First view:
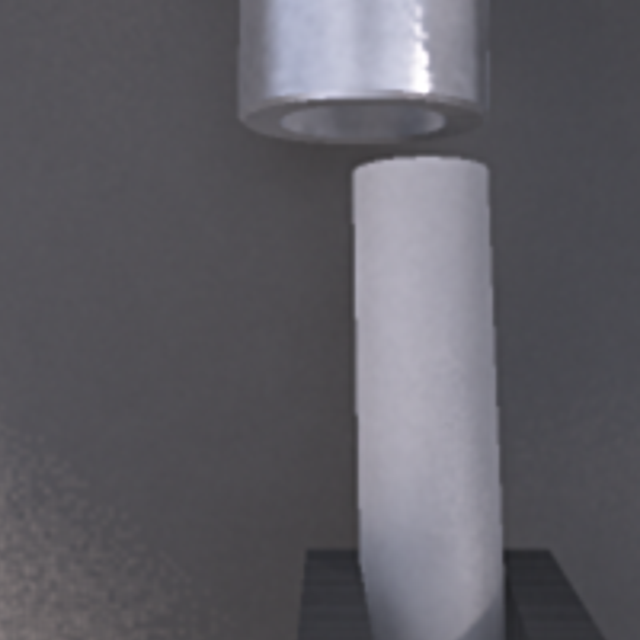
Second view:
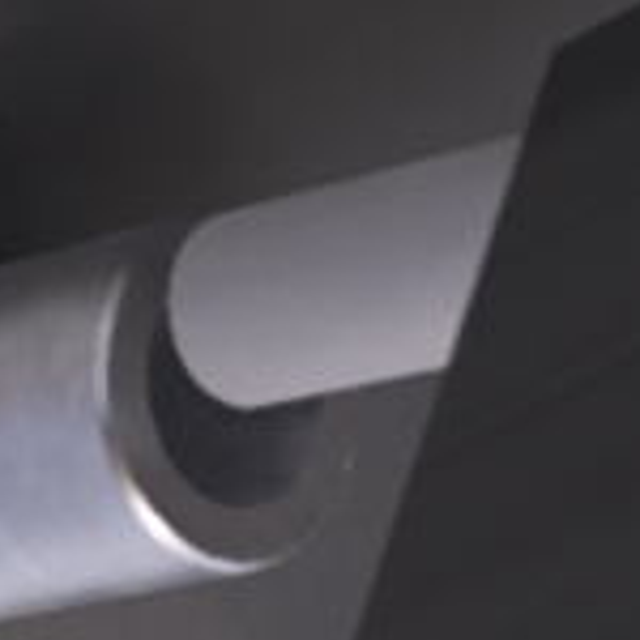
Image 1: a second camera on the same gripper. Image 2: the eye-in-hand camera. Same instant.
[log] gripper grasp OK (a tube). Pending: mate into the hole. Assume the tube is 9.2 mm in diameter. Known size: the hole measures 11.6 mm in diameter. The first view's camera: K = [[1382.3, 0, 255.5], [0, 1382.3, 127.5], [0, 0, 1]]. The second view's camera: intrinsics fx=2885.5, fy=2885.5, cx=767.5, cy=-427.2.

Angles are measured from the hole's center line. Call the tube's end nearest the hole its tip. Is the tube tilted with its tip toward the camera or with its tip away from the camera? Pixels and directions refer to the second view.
It's tilted 2° with its tip away from the camera.
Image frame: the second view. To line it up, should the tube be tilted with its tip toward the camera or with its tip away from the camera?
Tilt it 2° with its tip toward the camera.
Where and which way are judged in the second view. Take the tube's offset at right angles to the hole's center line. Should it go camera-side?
No.
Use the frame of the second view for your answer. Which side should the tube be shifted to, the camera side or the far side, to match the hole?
The far side, 2 mm.
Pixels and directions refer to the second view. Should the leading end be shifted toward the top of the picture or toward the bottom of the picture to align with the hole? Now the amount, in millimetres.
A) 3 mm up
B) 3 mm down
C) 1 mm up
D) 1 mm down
B
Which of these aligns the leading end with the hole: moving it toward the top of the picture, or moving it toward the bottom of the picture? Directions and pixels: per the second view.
down
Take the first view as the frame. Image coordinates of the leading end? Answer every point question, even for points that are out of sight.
[419, 171]
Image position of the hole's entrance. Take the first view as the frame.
[363, 122]
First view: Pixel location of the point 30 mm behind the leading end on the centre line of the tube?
[433, 632]
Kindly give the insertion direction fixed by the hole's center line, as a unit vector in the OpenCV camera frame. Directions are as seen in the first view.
[0.01, -0.98, 0.19]
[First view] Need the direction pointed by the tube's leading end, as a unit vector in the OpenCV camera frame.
[0.00, -0.97, 0.23]
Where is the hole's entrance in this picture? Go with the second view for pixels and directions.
[237, 385]
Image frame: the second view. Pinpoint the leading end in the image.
[243, 308]
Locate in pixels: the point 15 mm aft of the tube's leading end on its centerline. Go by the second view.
[469, 254]
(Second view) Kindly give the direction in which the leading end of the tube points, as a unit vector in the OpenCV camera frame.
[-0.78, 0.30, 0.55]
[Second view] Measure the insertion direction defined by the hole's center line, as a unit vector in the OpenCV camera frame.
[-0.80, 0.31, 0.52]
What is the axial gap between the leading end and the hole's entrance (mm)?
3 mm
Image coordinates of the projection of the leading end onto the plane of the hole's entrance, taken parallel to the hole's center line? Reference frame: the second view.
[195, 320]
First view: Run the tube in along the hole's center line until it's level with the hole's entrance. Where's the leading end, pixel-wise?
[419, 124]
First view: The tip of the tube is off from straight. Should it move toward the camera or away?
toward
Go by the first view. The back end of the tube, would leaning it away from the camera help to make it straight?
Yes
